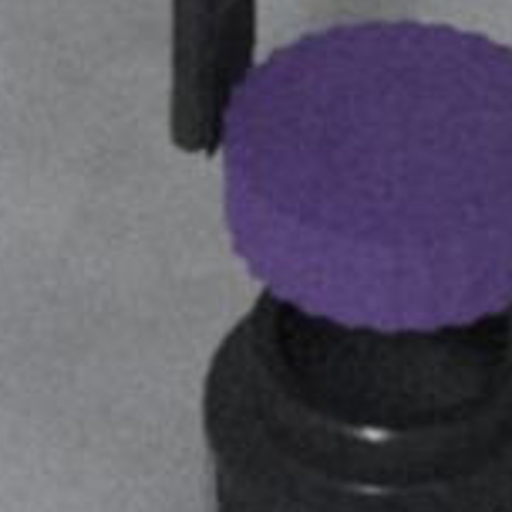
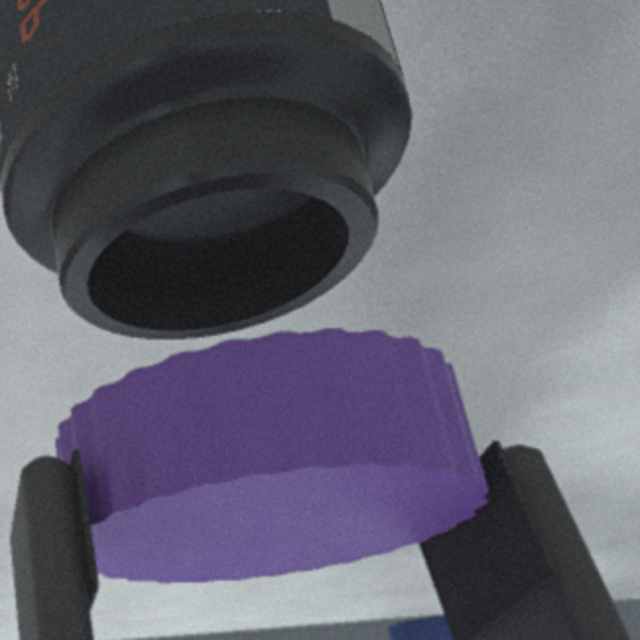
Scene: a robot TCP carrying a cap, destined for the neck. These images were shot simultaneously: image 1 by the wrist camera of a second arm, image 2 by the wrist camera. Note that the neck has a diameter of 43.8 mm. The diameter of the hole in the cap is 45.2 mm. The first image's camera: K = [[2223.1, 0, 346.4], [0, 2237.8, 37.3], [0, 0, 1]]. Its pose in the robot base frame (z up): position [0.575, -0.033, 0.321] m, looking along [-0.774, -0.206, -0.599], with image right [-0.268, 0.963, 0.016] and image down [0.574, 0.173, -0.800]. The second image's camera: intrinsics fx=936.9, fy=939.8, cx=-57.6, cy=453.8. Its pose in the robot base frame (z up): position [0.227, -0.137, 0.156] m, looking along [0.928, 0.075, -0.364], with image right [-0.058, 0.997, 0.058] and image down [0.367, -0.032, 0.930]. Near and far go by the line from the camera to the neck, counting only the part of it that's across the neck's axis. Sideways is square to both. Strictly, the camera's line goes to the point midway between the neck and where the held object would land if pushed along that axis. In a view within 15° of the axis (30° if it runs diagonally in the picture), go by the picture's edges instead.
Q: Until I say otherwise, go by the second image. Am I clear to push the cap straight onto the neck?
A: Yes. It's lined up and straight, so push it straight on.
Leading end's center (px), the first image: (397, 209)
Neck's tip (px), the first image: (391, 327)
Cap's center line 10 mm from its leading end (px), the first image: (399, 156)
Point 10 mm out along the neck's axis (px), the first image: (393, 278)
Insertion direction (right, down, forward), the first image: [-0.02, 0.80, 0.60]
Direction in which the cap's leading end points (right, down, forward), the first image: [-0.02, 0.80, 0.60]
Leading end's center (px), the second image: (244, 421)
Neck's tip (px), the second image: (214, 268)
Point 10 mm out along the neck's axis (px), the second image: (226, 331)
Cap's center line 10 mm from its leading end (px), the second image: (257, 492)
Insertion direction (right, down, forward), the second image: [-0.06, -0.93, 0.36]
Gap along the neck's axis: 23.5 mm
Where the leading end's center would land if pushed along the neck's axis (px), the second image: (215, 268)
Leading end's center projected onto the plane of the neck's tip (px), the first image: (392, 327)
